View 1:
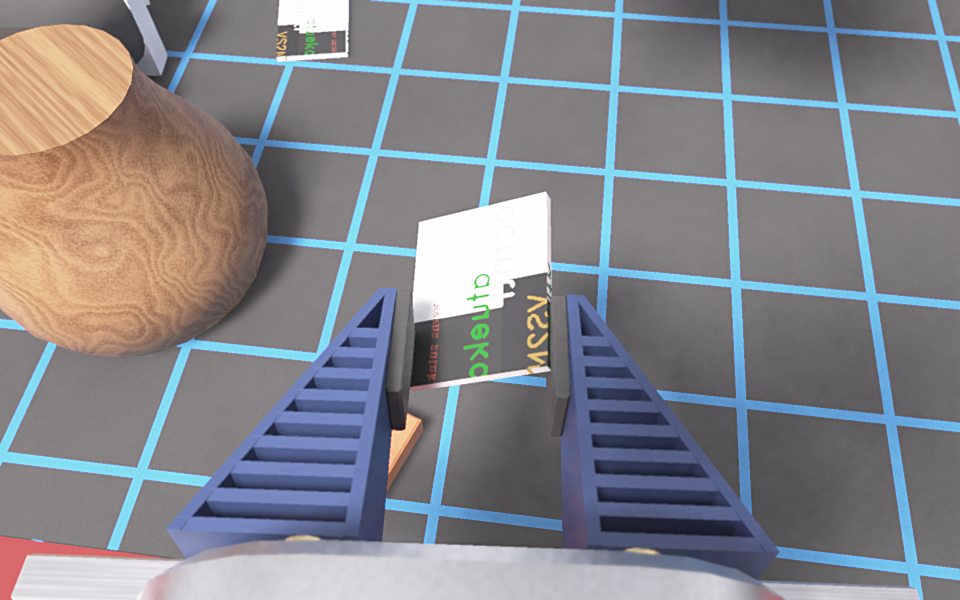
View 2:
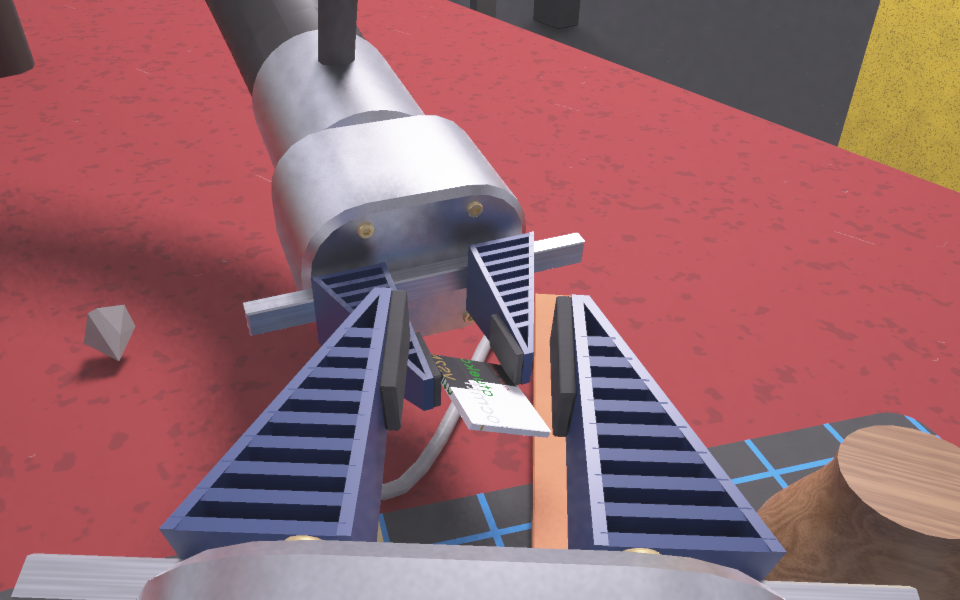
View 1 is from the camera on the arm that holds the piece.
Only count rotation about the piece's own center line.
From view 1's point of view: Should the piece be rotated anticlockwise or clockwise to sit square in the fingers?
Clockwise

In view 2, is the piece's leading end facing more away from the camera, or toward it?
Toward

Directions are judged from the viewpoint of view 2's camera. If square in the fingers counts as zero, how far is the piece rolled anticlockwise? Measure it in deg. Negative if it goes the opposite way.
-25

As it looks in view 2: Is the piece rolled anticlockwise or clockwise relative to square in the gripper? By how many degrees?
25° clockwise
